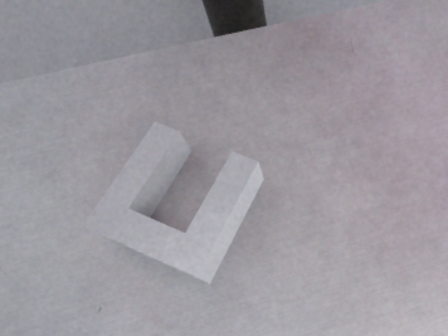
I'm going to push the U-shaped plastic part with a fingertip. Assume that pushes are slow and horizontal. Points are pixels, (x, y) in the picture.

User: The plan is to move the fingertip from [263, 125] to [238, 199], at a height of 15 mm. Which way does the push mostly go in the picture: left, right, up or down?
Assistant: down

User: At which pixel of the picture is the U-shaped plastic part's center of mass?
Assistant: [176, 208]

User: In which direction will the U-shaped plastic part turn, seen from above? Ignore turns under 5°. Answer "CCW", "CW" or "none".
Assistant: CW
